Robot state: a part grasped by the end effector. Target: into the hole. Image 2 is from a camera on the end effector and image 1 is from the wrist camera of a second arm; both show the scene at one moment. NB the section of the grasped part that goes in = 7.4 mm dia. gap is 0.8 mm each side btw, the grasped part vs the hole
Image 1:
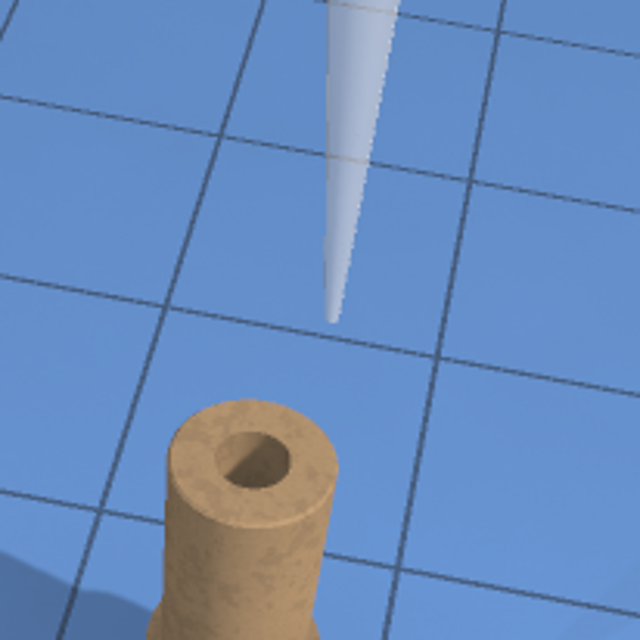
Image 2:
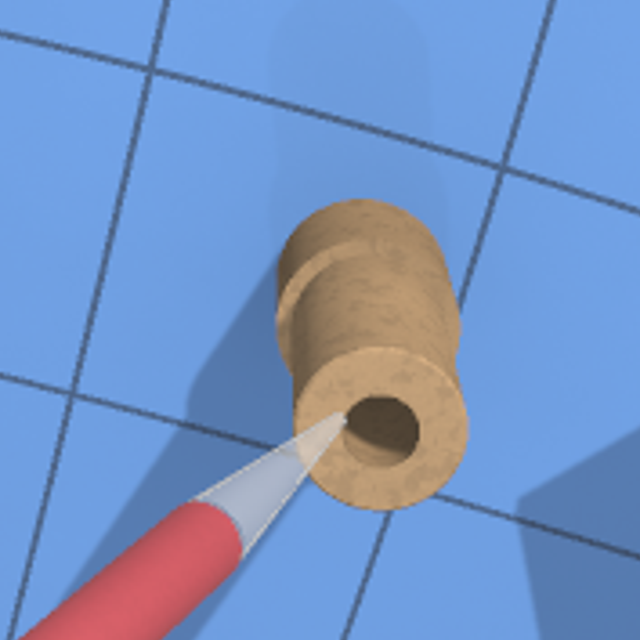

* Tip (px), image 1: (331,320)
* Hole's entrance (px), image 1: (252,459)
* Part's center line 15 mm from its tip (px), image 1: (346,167)
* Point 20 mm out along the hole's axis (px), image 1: (268,316)
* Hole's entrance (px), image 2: (380,432)
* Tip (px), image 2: (339,418)
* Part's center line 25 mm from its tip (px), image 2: (242,506)
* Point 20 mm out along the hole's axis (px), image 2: (389,508)
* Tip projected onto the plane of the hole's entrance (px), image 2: (336,366)
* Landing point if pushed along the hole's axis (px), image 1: (314,426)

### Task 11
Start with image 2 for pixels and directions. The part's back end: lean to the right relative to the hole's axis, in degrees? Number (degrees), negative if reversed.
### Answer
-23

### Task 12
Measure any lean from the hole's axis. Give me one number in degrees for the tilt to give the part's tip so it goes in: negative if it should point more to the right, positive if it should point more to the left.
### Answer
+23°

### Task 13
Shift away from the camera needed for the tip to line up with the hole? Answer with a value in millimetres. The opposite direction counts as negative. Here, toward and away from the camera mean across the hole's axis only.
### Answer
8.4

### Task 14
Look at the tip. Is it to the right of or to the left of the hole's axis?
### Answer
Left

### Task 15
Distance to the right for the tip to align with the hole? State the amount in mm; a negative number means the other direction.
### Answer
4.4
